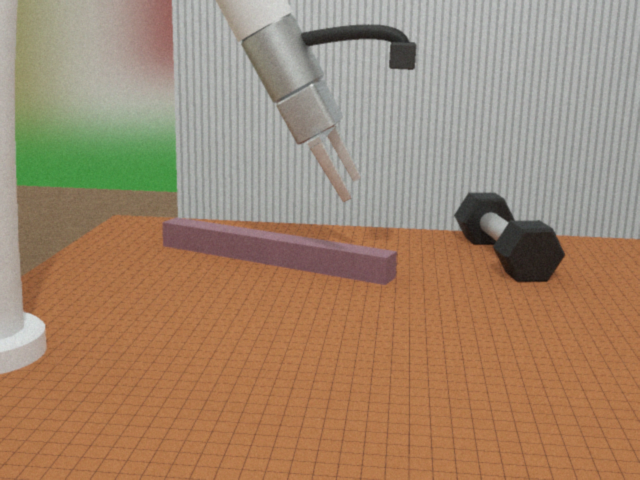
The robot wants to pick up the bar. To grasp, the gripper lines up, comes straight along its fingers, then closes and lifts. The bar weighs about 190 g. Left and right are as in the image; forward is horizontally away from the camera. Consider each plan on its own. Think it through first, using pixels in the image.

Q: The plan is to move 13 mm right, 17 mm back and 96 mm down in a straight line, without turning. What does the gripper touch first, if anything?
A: Path of the gripper's tip: (353, 189) to (364, 285)
Height above the table: 91 mm to -4 mm
After 92 mm, a finger hits the table at (355, 296).
Answer: The table

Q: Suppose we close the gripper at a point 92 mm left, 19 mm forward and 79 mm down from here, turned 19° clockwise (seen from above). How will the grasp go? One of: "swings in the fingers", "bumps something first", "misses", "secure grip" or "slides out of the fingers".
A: Open fingertips: (237, 269) and (284, 246)
Their height above the table: 12 mm
Way in: clear.
The fingers overlap it by 22 mm from their tips.
Width at the pads: 26 mm
Once gripped, the pads press on it head-on.
Weight: about 190 g
Center of mass: (273, 248)
The pads can hold that.
Answer: secure grip

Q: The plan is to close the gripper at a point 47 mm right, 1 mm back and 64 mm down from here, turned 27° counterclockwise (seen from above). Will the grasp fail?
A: Open fingertips: (378, 239) and (418, 264)
Their height above the table: 28 mm
Way in: clear.
The fingers overlap it by 4 mm from their tips.
They meet a corner or a slope.
That's too steep for friction to hold.
Answer: Yes.

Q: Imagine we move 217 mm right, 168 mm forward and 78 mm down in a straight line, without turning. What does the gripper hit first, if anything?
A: Path of the gripper's tip: (353, 189) to (521, 226)
Height above the table: 91 mm to 13 mm
After 173 mm, a finger hits the dumbbell at (464, 202).
Answer: The dumbbell

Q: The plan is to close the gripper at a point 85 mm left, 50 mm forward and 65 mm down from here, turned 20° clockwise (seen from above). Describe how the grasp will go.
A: Open fingertips: (246, 247) and (292, 227)
Their height above the table: 26 mm
Way in: clear.
The fingers overlap it by 5 mm from their tips.
Width at the pads: 26 mm
Once gripped, the pads press on it head-on.
Weight: about 190 g
Center of mass: (273, 248)
The pads can hold that.
Answer: It's held firmly, and lifts cleanly.

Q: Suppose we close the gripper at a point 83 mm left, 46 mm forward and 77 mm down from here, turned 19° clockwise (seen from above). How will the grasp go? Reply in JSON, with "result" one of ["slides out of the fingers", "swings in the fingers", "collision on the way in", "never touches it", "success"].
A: Open fingertips: (249, 259) and (293, 238)
Their height above the table: 14 mm
Way in: clear.
The fingers overlap it by 19 mm from their tips.
Width at the pads: 26 mm
Once gripped, the pads press on it head-on.
Weight: about 190 g
Center of mass: (273, 248)
The pads can hold that.
Answer: {"result": "success"}

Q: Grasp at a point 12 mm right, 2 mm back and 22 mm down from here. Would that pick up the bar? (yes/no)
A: Open fingertips: (360, 222) and (368, 200)
Their height above the table: 70 mm
Way in: clear.
Between the pads: nothing. They close 45 mm short of it.
Answer: no

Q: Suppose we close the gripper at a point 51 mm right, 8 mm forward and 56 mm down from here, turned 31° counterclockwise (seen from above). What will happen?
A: Open fingertips: (378, 230) and (424, 253)
Their height above the table: 36 mm
Way in: clear.
Between the pads: nothing. They close 10 mm to the side of it.
Answer: The fingers miss it, and close on air.
